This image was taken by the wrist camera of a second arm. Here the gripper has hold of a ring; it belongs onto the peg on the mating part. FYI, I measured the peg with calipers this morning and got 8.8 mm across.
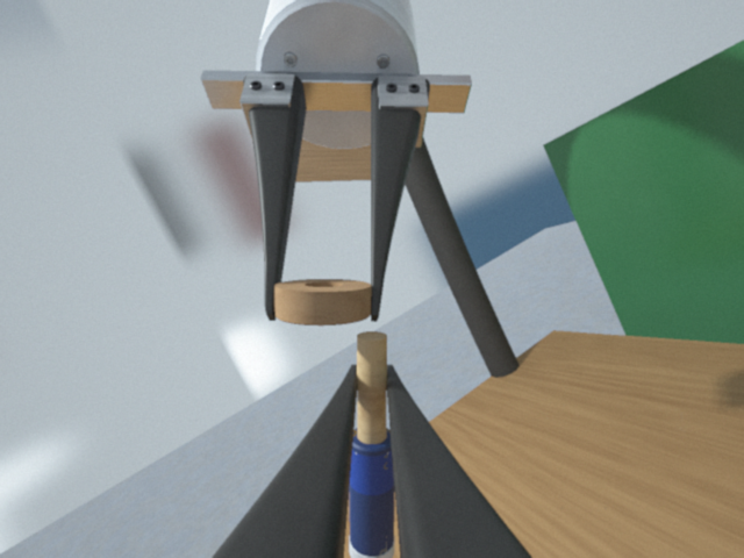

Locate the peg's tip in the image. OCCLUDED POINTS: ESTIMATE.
(372, 335)
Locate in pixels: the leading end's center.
(323, 314)
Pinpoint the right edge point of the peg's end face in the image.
(387, 335)
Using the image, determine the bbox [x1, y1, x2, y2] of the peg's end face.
[356, 331, 387, 340]
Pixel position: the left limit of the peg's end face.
(356, 336)
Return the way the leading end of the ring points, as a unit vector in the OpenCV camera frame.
[-0.01, 0.99, 0.12]
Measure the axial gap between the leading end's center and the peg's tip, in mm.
7.9 mm
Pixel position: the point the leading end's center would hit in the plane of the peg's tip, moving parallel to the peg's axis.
(324, 342)
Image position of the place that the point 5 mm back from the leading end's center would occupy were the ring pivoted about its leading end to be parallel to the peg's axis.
(323, 296)
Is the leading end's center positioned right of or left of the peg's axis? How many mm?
left, 13.3 mm
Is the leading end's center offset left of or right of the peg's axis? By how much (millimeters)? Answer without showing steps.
left, 13.3 mm
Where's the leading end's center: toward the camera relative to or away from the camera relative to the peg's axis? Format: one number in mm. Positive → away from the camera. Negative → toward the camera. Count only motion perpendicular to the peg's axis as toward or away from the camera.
-5.5
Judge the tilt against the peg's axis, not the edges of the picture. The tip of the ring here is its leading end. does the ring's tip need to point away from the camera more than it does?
yes
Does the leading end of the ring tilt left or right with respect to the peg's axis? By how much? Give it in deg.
left, 1 degree
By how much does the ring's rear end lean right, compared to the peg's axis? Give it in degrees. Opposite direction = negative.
1
